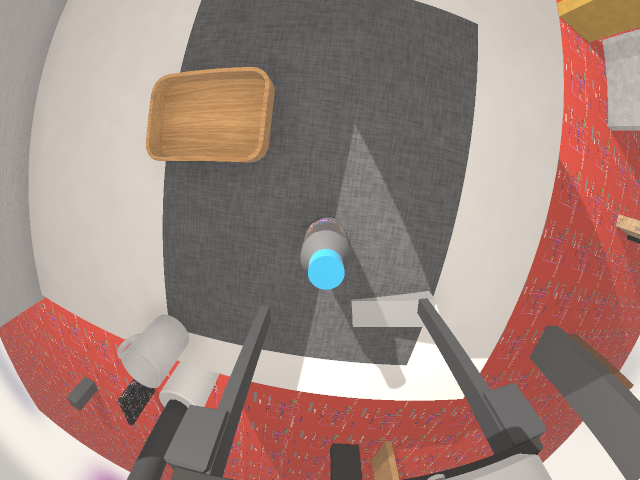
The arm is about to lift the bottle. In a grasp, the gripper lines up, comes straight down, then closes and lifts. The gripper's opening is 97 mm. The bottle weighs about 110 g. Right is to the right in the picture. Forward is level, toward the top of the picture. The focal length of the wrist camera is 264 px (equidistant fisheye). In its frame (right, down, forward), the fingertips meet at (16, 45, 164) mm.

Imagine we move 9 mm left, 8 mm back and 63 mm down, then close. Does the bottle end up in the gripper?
No.

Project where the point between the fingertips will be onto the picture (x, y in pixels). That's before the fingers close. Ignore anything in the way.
(329, 282)

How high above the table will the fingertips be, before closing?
92 mm
